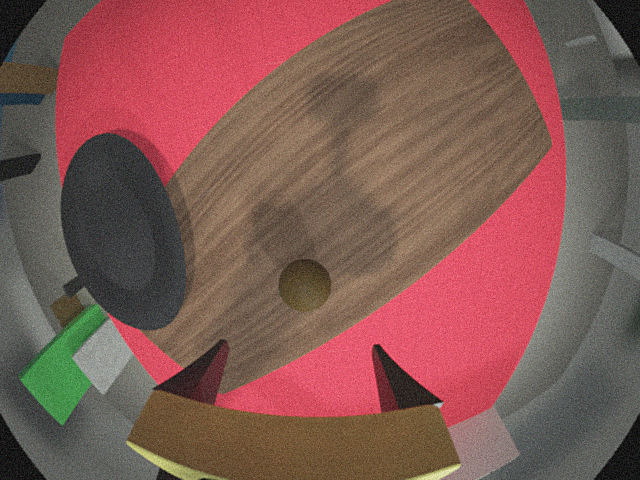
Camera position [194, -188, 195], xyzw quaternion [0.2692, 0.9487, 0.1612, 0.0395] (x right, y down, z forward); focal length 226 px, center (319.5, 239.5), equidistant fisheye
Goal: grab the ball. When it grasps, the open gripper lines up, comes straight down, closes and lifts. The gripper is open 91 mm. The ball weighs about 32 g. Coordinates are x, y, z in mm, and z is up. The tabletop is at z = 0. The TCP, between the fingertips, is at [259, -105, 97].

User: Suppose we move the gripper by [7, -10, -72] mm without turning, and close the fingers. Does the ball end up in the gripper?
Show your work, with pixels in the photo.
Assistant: Open fingertips: [240, 282] and [342, 285]
Their height above the table: 26 mm
Way in: clear.
The fingers overlap it by 21 mm from their tips.
Width at the pads: 45 mm
Once gripped, the pads press on it about 10° from head-on.
Weight: about 32 g
Center of mass: [304, 285], 2 mm horizontally from the middle of where it's gripped
The pads can hold that.
Answer: Yes.
